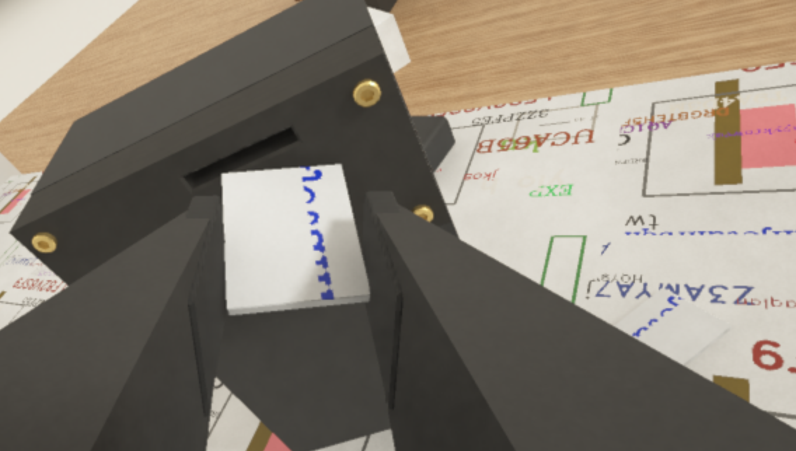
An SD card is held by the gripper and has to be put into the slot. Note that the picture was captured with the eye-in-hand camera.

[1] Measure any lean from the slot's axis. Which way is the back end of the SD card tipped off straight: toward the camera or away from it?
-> The back end is tipped away from the camera.

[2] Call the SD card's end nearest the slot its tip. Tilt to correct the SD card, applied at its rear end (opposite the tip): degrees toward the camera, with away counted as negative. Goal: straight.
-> 10.6°

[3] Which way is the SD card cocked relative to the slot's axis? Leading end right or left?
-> left

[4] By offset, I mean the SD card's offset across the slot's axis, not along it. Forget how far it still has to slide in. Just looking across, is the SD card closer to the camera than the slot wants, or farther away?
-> farther away

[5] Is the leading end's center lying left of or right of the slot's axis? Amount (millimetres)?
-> 8.7 mm right

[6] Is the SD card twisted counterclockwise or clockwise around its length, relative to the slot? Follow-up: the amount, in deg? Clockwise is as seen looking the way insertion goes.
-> 25.6° clockwise

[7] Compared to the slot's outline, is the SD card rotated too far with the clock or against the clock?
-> with

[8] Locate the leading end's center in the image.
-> (282, 172)

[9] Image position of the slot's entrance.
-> (239, 160)

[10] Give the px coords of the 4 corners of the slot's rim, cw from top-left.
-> (182, 178), (291, 128), (298, 142), (192, 190)

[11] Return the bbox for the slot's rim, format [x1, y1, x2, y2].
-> [182, 128, 298, 190]

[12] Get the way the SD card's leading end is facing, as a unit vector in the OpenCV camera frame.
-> [-0.12, -0.78, 0.61]

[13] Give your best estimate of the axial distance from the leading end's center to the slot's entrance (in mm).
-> 2.3

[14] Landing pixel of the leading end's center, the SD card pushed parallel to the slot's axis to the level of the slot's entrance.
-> (282, 166)
